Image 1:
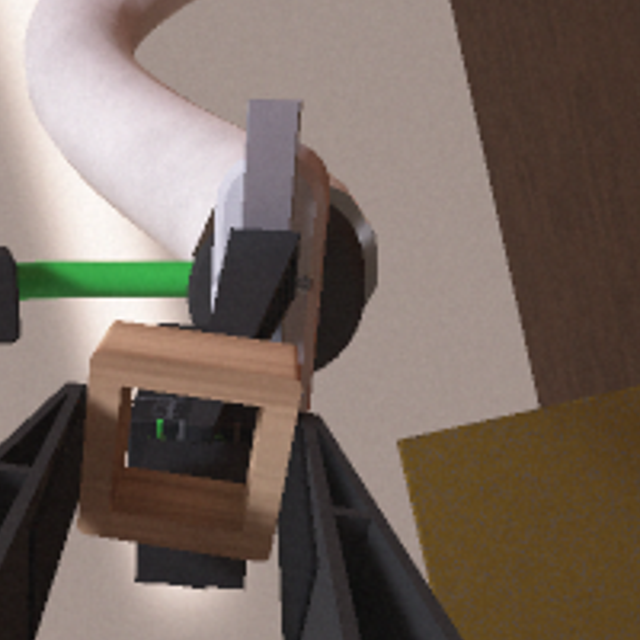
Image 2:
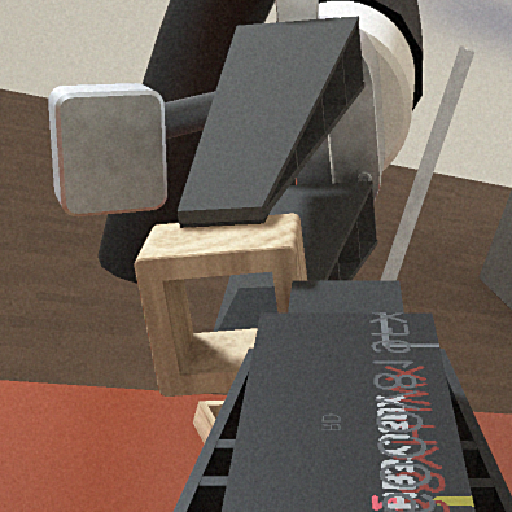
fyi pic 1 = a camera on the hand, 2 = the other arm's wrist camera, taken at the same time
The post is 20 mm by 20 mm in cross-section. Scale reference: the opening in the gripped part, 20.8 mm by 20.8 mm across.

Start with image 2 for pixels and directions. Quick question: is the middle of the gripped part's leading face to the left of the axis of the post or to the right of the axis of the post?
left
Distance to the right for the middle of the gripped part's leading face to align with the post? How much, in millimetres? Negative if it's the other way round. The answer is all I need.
23
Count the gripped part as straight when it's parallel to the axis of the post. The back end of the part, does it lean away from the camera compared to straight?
No
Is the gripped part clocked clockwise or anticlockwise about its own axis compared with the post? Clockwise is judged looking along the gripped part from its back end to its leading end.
clockwise
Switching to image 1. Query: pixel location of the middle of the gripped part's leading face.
[193, 419]
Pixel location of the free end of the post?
[191, 538]
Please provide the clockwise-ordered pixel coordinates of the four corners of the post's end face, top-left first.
[135, 485], [251, 491], [244, 589], [135, 582]
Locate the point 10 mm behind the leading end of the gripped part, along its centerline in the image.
[187, 443]
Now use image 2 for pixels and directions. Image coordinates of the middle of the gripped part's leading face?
[225, 325]
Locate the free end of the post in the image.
[345, 328]
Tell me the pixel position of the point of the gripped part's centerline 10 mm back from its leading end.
[231, 300]
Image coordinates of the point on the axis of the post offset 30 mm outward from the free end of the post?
[345, 265]
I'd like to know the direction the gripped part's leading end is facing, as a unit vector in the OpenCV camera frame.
[-0.01, 0.36, -0.93]
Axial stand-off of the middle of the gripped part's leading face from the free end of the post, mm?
1 mm
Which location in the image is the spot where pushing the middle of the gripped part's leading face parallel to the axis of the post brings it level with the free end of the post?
[224, 326]
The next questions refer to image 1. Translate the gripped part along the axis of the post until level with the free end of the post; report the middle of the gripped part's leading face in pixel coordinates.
[193, 418]
